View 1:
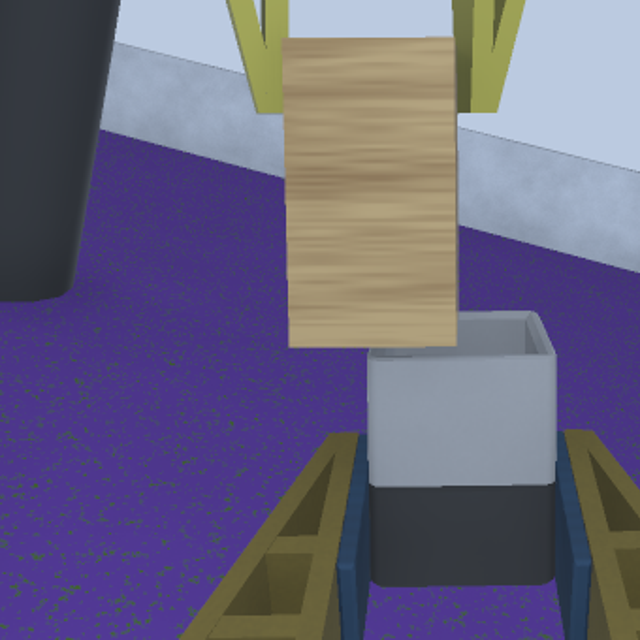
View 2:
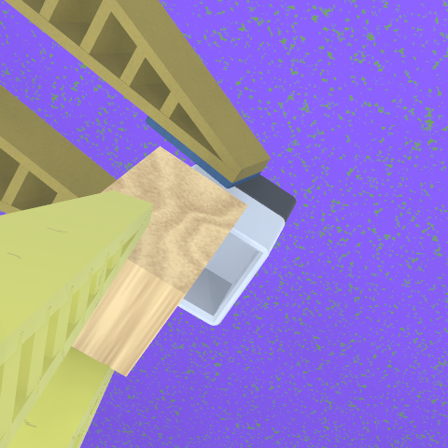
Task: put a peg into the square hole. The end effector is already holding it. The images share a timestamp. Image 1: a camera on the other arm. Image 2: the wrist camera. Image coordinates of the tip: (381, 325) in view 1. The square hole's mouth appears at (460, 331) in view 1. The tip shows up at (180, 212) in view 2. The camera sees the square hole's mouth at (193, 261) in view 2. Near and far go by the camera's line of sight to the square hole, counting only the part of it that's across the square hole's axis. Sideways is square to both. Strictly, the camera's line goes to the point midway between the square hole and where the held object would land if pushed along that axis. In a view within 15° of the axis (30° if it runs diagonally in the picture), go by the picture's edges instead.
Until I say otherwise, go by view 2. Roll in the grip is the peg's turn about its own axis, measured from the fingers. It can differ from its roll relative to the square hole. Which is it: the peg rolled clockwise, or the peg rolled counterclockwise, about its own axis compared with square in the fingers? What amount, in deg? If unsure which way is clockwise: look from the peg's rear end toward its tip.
clockwise, 18°
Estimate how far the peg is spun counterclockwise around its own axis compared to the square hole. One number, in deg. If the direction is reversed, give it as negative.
-1
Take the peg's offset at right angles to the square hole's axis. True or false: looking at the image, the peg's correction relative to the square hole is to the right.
True
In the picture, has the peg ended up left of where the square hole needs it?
Yes
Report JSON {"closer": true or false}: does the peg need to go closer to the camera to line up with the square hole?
{"closer": false}
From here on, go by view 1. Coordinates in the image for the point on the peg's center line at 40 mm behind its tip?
(378, 53)
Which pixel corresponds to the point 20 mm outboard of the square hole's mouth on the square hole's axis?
(460, 207)
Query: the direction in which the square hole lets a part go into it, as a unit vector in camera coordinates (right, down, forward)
[0.00, 1.00, 0.09]
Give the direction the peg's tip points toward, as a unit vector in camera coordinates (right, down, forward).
[0.00, 1.00, 0.09]
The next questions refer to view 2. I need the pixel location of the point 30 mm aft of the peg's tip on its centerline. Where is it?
(124, 273)
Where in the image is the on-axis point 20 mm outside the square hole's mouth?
(162, 303)
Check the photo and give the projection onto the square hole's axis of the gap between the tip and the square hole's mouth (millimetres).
3.4 mm
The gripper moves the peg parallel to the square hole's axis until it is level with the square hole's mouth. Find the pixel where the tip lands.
(185, 207)
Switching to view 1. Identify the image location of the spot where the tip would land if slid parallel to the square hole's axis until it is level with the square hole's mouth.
(382, 347)
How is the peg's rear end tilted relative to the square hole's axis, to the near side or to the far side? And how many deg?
0°
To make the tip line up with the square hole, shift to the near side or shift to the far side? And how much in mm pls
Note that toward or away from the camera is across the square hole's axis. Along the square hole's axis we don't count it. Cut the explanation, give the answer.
far side, 7.9 mm
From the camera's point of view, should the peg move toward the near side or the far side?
Toward the far side.
